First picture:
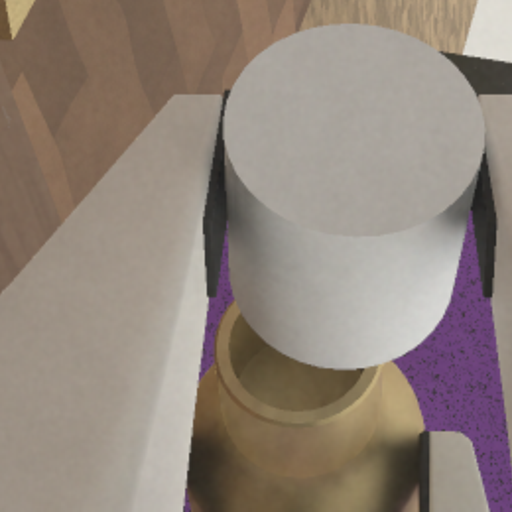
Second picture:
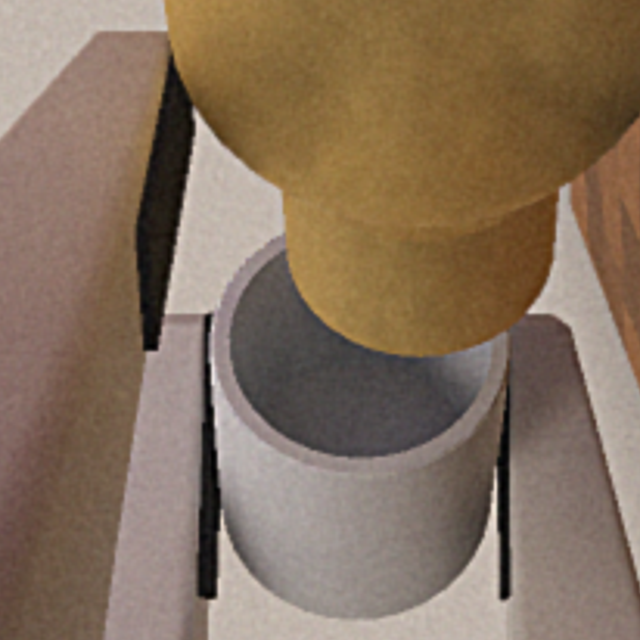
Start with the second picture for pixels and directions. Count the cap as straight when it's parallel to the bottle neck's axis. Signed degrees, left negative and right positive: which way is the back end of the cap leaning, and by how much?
-2°

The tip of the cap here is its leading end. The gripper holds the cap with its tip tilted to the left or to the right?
The tip is tilted to the right.

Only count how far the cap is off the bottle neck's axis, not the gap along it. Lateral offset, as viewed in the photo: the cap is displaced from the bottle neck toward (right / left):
Left

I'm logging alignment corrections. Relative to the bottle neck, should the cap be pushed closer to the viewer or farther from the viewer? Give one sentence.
It should be pushed closer to the viewer.

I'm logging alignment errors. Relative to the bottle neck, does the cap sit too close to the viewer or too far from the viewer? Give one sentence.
It sits too far from the viewer.
